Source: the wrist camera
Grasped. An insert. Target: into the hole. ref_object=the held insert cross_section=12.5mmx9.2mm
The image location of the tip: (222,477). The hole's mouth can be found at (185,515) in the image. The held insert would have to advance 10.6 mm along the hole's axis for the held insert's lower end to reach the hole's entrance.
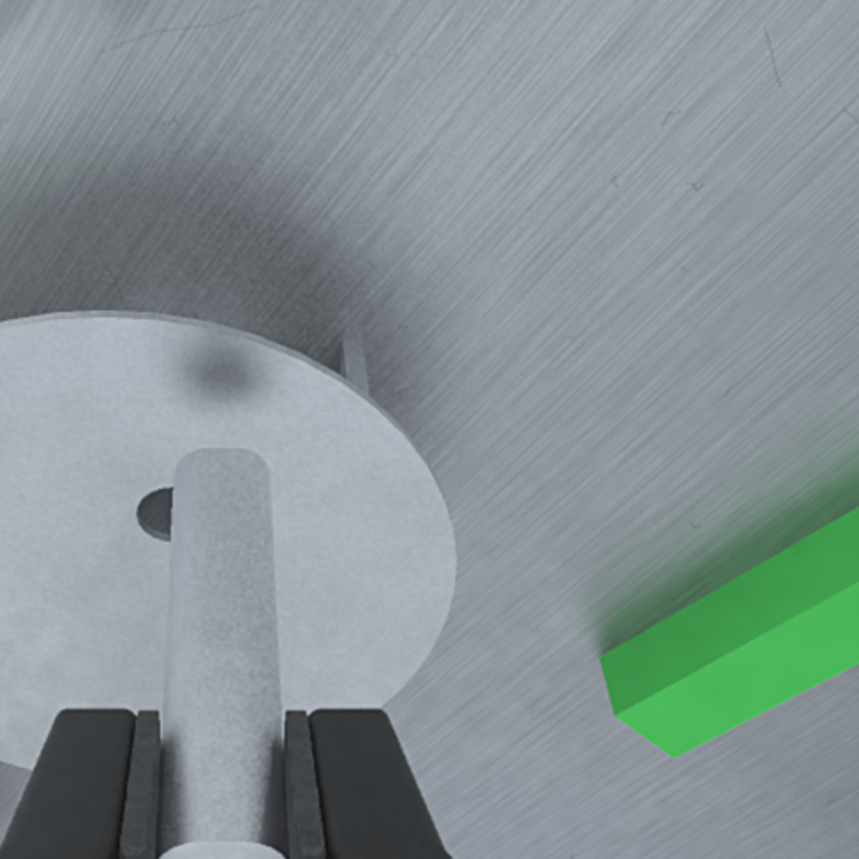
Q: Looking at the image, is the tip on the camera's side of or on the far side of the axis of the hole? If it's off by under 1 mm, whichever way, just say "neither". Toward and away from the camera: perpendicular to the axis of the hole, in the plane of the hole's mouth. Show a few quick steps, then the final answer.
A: Tip at (222,477), hole at (185,515)
Gap along the axis ≈ 10.6 mm
Pushed straight in, it lands at (222,424)
Its miss has a component of 91.2 px towards the camera
Scale that way ≈ 5.36 px/mm
Offset = 91.2 / 5.36 = 17.0 mm
Final answer: camera's side
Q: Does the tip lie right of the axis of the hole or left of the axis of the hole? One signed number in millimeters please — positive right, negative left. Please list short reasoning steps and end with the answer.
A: Tip at (222,477), hole at (185,515)
Gap along the axis ≈ 10.6 mm
Pushed straight in, it lands at (222,424)
Its miss has a component of 35.1 px right
Scale that way ≈ 7.17 px/mm
Offset = 35.1 / 7.17 = 4.9 mm
Final answer: 4.9
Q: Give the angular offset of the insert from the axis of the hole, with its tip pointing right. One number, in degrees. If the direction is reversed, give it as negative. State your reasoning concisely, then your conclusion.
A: Tip at (222,477)
50 mm back along its center line: (222,764)
If it were straight, that would be at (220,802)
The difference has a component of 0.6 px right
At about 9.88 px/mm, that's 0.6 / 9.88 = 0.1 mm
Its tail end leans asin(0.1 / 50) = 0° that way
Final answer: 0
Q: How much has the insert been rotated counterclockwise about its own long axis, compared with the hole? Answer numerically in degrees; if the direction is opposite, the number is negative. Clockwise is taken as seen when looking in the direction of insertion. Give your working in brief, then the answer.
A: Across its tip, its midline runs from (174,477) to (269,477)
Matched to the hole, that would run from (174,477) to (269,477)
So it's rolled about 0°
Final answer: 0
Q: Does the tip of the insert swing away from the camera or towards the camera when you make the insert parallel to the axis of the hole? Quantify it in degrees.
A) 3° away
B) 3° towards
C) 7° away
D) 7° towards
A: D
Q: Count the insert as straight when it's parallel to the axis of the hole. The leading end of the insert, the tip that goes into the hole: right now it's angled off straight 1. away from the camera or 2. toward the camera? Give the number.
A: 1
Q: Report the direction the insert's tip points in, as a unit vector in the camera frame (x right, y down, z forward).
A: [0.00, -0.60, 0.80]
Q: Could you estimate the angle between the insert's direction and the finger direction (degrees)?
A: 18°
